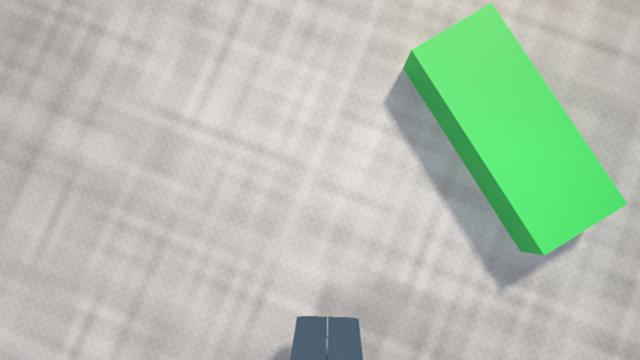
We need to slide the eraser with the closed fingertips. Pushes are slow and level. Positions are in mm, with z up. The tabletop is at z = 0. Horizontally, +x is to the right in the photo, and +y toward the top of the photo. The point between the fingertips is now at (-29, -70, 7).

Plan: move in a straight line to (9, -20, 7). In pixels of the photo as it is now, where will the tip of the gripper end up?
(491, 111)

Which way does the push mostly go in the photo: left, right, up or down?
up

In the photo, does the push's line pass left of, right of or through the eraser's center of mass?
Left of it

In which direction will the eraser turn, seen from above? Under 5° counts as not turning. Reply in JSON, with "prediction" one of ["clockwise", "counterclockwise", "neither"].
{"prediction": "clockwise"}
